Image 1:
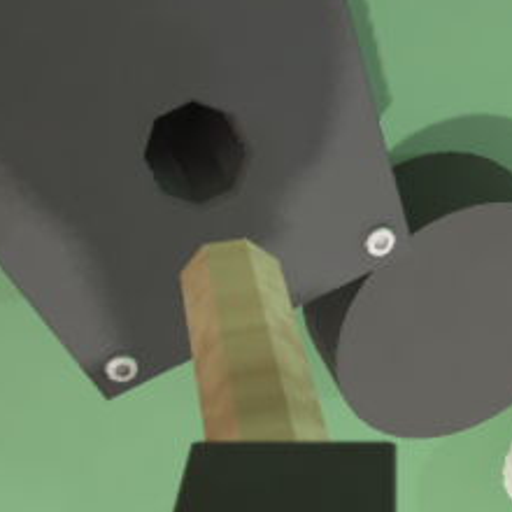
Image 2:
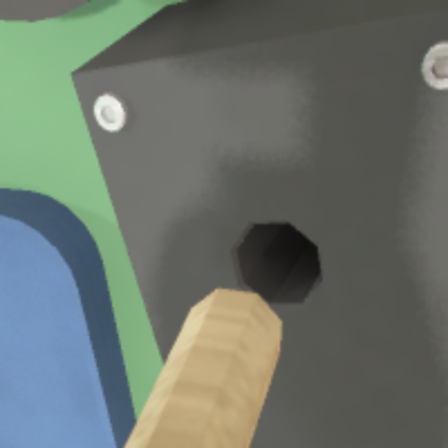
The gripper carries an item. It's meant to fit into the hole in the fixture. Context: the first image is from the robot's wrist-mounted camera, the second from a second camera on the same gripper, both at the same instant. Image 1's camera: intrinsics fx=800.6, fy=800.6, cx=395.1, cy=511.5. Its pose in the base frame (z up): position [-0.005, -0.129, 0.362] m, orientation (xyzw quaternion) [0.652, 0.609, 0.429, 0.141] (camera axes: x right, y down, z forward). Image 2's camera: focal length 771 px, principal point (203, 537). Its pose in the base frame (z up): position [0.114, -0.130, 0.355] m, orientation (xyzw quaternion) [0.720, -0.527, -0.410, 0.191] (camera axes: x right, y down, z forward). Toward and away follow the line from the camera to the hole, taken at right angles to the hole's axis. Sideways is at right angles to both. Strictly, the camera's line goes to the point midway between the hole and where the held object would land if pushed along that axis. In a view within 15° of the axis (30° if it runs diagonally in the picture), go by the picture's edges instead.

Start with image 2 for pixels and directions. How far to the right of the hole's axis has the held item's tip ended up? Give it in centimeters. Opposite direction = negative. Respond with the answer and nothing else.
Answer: 0.0

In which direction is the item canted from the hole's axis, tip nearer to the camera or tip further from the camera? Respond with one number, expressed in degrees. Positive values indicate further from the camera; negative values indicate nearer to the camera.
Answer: 4.8

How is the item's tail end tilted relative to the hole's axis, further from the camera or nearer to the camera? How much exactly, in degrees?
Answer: 4.8° nearer

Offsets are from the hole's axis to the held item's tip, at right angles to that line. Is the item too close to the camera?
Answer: Yes.

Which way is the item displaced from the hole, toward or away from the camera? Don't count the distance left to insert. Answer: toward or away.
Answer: toward

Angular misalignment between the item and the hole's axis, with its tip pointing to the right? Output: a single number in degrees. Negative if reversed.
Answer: -7.0

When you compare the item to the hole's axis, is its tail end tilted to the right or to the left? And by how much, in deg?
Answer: 7.0° right
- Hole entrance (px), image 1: (197, 157)
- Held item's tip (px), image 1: (232, 282)
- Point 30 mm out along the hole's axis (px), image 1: (259, 271)
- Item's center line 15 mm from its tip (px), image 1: (249, 359)
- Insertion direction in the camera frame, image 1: [-0.39, -0.71, 0.59]
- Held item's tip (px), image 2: (236, 330)
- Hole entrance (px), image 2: (277, 267)
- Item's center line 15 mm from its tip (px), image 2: (208, 400)
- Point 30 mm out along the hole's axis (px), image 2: (202, 379)
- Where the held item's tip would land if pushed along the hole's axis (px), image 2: (294, 242)
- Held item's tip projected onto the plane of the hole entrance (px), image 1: (187, 192)
